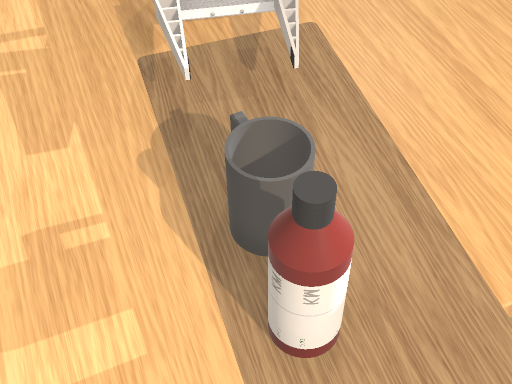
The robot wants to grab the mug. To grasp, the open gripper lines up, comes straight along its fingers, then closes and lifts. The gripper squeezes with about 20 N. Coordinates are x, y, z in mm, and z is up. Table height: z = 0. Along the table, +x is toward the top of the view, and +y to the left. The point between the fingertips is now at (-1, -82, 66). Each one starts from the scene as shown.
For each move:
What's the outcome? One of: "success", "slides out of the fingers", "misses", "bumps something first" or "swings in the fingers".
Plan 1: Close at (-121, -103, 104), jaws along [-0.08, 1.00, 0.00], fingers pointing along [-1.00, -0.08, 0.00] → slides out of the fingers
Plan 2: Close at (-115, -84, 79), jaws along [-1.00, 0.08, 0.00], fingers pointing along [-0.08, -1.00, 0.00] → bumps something first
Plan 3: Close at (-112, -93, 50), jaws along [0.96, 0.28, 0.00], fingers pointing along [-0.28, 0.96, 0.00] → bumps something first
